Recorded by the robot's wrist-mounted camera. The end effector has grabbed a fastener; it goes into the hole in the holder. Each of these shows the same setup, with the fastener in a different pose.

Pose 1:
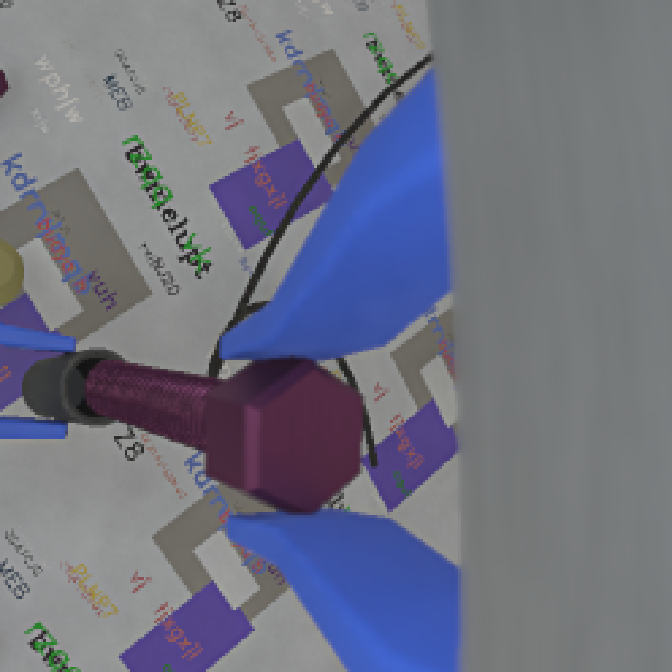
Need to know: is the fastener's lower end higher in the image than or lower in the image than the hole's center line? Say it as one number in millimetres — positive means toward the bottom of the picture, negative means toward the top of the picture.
0.2
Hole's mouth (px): (98, 387)
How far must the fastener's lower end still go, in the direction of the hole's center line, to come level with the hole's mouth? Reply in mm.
Can't tell exactly when looking along the axis: about 0 to 17 mm. A side view would help.

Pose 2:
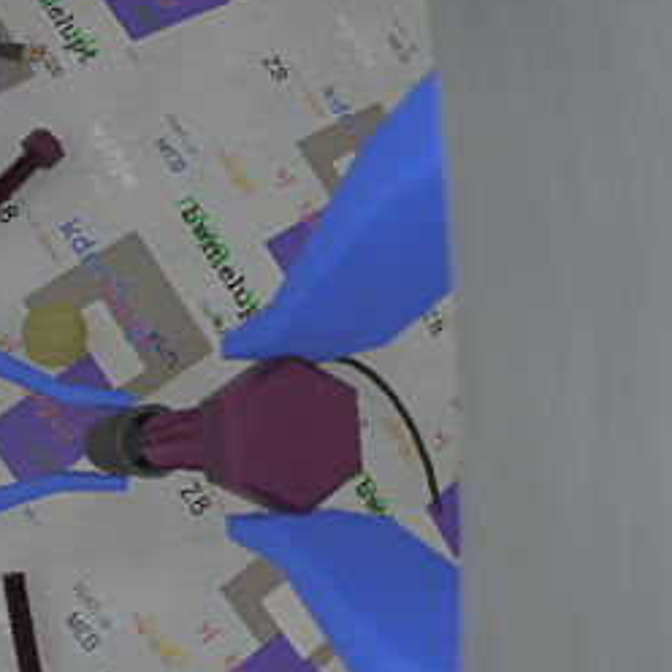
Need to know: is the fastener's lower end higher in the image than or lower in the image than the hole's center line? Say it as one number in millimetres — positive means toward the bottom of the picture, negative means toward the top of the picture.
0.2
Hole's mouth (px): (153, 441)
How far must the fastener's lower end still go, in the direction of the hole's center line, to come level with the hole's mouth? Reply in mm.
Can't tell exactly when looking along the axis: about 0 to 20 mm. A side view would help.

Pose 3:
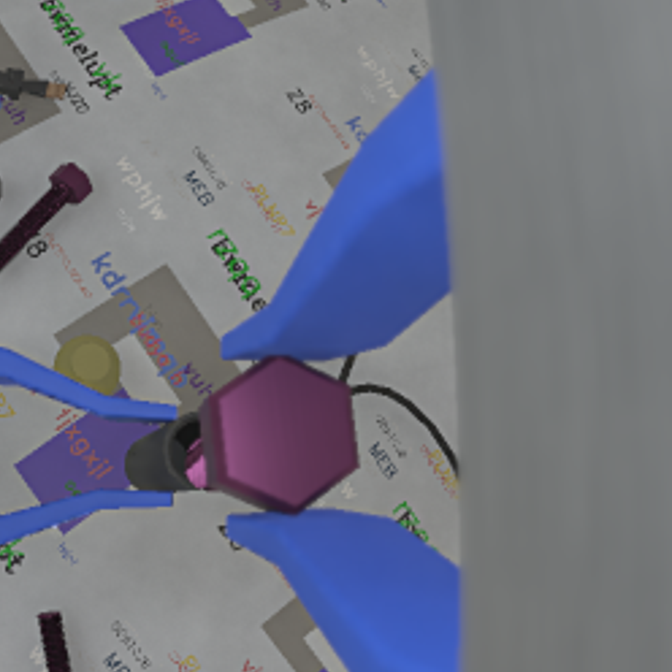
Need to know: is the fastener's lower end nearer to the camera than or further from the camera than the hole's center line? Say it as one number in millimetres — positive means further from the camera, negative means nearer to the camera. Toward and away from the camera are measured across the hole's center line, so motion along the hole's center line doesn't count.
0.8
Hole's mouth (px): (201, 449)
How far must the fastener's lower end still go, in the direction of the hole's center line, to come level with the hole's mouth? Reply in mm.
Can't tell exactly from this far: about 0 to 7 mm. A closer look would help.

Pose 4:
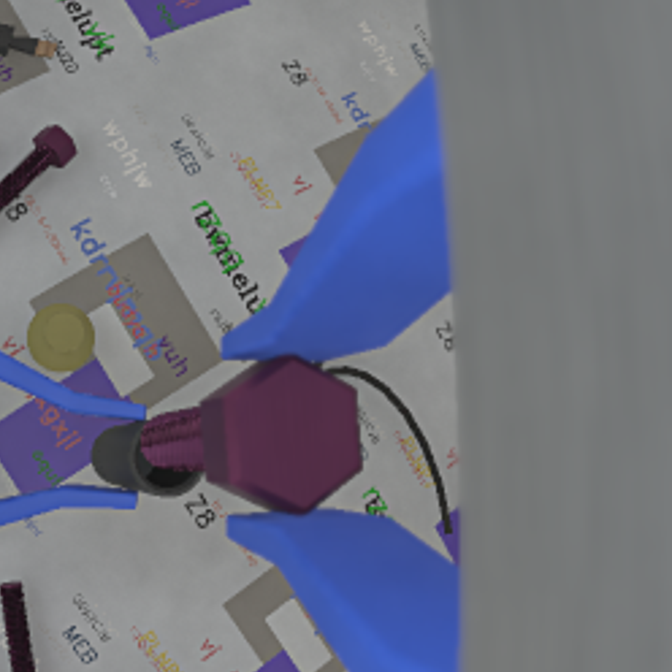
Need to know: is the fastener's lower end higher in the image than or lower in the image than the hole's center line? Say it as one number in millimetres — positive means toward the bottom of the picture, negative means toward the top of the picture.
-4.5
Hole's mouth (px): (168, 457)
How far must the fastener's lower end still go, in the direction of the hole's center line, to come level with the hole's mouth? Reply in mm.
Can't tell exactly when looking along the axis: about 0 to 4 mm. A side view would help.

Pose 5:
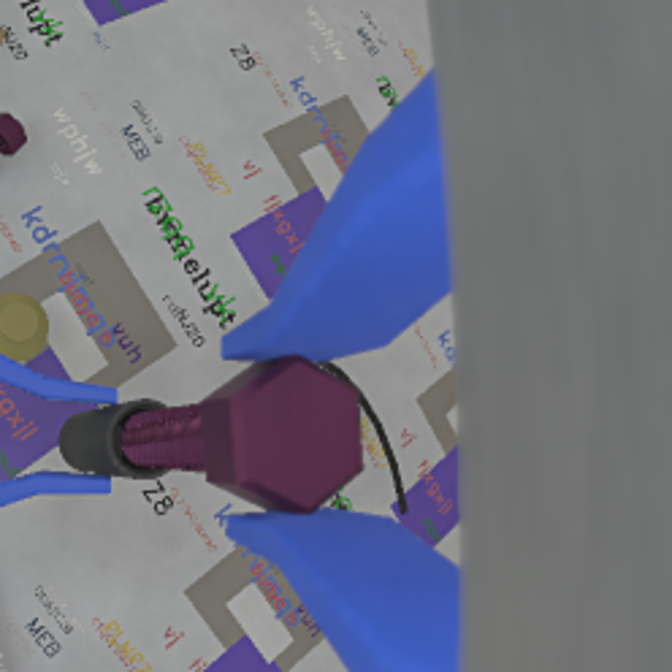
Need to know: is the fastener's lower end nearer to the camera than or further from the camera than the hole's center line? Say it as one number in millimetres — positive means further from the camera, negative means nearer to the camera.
0.0
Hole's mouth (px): (146, 439)
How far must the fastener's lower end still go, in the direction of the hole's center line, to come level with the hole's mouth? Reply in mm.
Can't tell exactly from this far: about 0 to 4 mm. A closer look would help.
